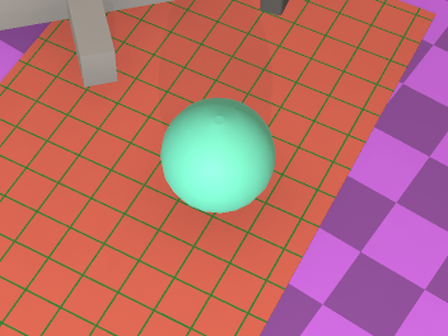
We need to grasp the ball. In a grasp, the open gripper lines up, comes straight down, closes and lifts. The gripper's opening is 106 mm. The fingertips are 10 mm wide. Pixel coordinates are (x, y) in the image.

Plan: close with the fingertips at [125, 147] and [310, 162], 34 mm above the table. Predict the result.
It's held firmly, and lifts cleanly.
